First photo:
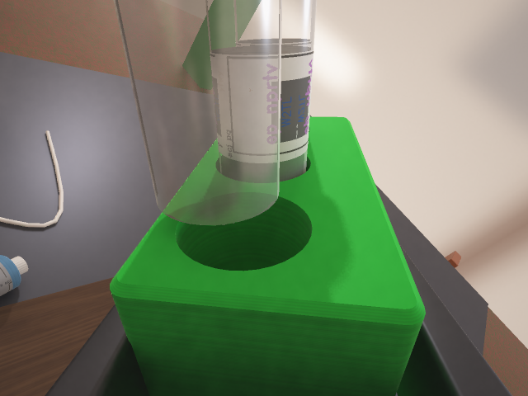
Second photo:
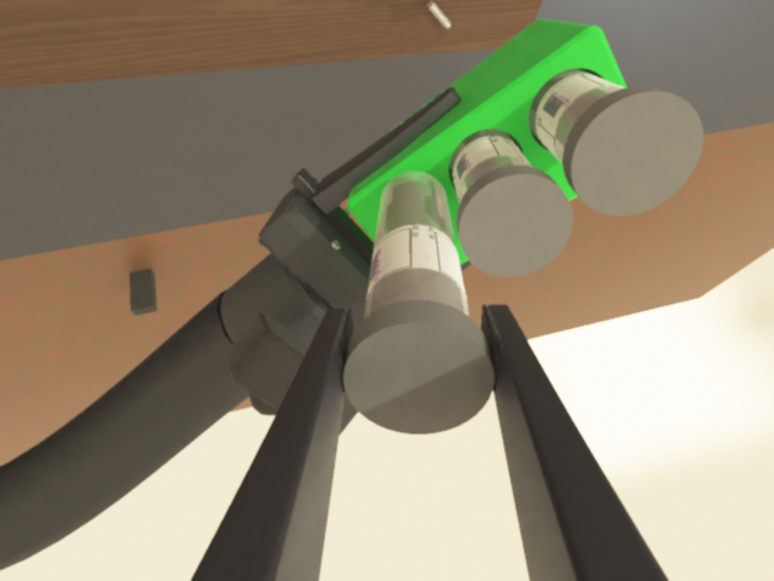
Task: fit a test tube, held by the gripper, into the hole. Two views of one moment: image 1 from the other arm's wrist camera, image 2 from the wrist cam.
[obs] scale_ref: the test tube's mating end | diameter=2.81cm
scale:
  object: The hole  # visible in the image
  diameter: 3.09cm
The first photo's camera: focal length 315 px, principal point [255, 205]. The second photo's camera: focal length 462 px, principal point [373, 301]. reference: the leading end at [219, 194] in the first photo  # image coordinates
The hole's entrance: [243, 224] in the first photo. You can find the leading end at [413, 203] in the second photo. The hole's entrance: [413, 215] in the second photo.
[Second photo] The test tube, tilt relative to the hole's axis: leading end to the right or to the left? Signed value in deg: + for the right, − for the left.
0
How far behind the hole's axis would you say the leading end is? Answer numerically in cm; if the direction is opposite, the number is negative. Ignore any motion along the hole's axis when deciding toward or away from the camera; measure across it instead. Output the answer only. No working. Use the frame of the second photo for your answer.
-0.77
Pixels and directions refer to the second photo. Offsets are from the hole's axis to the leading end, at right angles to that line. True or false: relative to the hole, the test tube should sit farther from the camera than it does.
True
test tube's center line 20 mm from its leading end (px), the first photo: [210, 108]
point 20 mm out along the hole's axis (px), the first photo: [239, 139]
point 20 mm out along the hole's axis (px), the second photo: [414, 234]
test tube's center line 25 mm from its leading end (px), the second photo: [414, 227]
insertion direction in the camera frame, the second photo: [0.06, -0.54, 0.84]
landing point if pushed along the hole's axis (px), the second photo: [413, 198]
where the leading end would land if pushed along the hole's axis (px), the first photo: [220, 212]
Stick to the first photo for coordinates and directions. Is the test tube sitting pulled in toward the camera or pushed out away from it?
Pushed out away from the camera, 5.6 mm.
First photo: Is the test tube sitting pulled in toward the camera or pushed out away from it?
Pushed out away from the camera, 5.6 mm.
